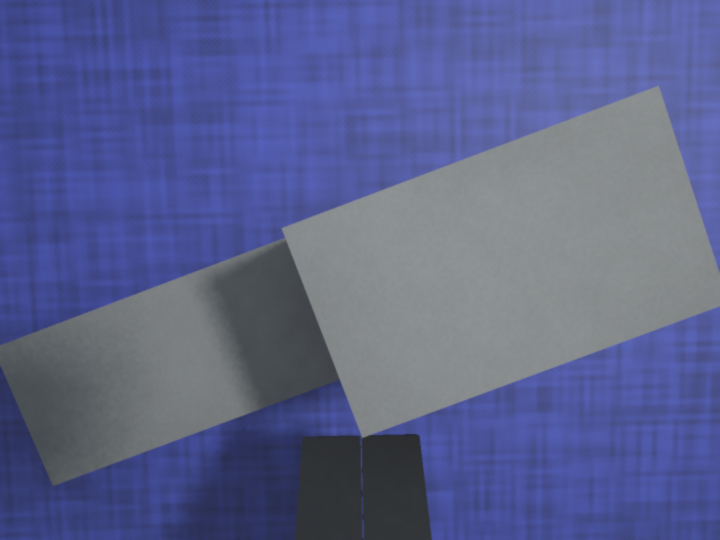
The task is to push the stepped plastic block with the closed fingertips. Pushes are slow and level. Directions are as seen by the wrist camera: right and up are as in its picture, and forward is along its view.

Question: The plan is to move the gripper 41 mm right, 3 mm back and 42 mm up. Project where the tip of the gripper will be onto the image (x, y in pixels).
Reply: (549, 276)

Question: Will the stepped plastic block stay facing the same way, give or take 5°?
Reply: No

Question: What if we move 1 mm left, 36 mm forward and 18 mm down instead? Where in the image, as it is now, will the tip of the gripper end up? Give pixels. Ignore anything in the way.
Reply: (356, 477)
